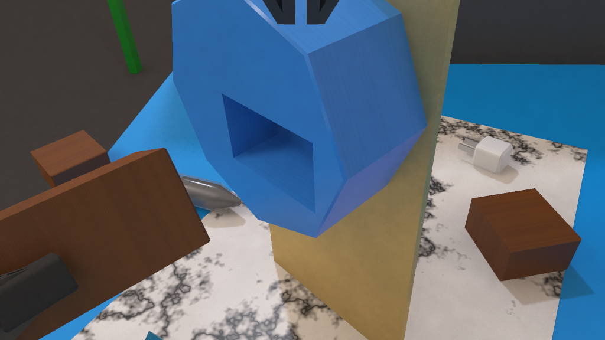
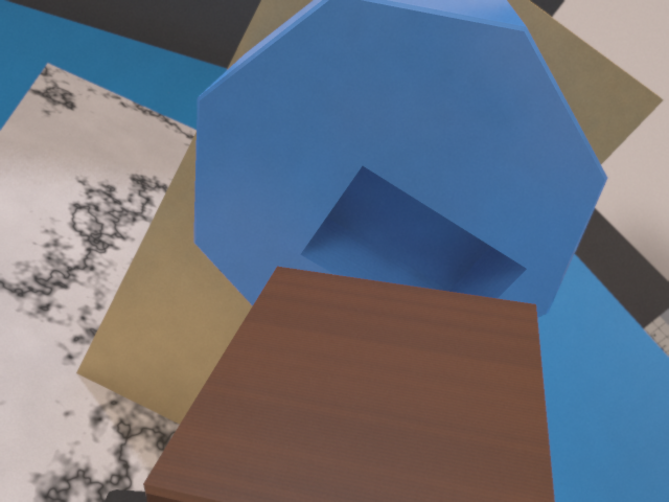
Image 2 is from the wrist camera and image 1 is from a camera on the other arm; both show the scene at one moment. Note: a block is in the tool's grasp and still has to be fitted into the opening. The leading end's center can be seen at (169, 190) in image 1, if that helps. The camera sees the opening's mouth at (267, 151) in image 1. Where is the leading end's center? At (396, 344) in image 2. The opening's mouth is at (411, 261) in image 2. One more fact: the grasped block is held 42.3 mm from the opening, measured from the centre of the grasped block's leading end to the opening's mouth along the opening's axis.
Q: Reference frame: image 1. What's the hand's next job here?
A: Swing the block's back end 2 degrees down in the image and 6 degrees towards the camera, pivoting on its leading end. Turn it 30 degrees clockwise, as seen from its back end. Move the block 4.9 mm down in the image and 2.2 mm towards the camera. Then slide it straight in.
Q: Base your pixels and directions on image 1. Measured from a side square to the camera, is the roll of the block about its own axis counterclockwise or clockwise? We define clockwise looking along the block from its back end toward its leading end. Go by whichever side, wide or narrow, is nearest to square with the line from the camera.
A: clockwise
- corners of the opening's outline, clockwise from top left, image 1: (221, 93), (312, 143), (315, 213), (233, 157)
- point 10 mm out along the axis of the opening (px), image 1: (248, 162)
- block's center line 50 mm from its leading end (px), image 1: (26, 261)
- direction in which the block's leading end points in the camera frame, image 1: [0.79, -0.43, 0.43]
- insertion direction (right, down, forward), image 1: [0.73, -0.45, 0.52]
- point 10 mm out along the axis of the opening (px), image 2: (410, 280)
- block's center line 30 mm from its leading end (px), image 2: (372, 446)
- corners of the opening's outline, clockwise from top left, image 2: (362, 165), (526, 268), (452, 343), (300, 254)
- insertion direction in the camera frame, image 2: [0.12, -0.52, 0.84]
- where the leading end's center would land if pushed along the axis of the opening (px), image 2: (402, 247)
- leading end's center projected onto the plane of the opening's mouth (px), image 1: (259, 142)
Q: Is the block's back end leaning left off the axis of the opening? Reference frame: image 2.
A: yes
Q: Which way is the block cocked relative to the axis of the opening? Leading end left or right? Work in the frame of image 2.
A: right
